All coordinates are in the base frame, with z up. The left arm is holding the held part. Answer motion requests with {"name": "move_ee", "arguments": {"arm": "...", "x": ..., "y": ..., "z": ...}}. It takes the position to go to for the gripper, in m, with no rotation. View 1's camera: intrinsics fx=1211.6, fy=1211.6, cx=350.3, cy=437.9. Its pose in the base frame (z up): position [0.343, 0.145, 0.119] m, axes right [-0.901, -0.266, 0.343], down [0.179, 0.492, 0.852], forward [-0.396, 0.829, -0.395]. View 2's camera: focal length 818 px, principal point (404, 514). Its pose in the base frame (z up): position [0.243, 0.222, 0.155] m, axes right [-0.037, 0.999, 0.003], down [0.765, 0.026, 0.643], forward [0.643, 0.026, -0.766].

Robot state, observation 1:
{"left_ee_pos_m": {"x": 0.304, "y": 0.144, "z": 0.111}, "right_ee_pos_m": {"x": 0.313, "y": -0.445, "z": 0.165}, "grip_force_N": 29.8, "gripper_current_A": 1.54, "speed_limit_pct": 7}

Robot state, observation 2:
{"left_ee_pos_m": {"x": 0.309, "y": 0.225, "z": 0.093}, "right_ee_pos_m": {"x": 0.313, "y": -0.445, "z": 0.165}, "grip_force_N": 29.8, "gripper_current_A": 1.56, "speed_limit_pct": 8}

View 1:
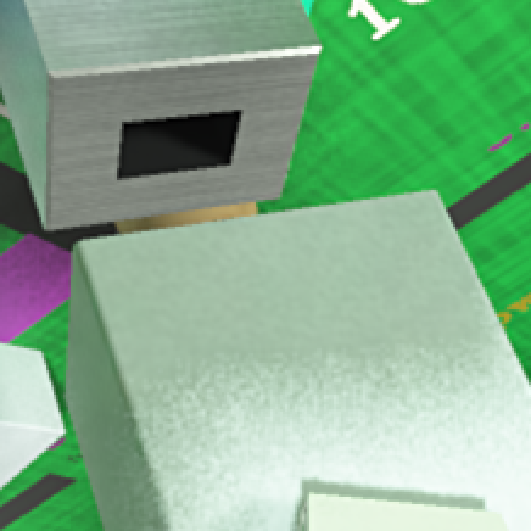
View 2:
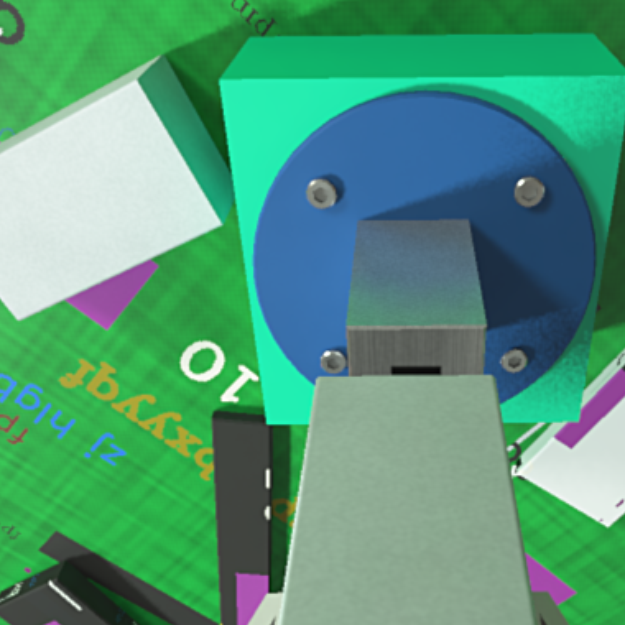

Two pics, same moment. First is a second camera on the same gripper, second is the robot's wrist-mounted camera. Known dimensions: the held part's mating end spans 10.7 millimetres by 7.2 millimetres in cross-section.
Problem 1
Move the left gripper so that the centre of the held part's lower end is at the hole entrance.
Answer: {"name": "move_ee", "arguments": {"arm": "left", "x": 0.309, "y": 0.227, "z": 0.082}}
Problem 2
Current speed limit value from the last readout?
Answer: 8%
